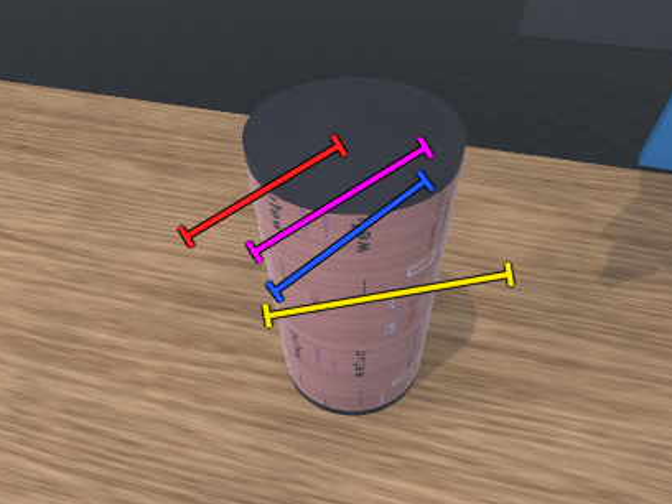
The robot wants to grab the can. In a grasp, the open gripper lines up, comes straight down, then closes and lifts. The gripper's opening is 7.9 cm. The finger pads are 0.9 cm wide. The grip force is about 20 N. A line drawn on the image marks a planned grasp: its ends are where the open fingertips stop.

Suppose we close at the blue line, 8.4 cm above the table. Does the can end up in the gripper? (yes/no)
yes
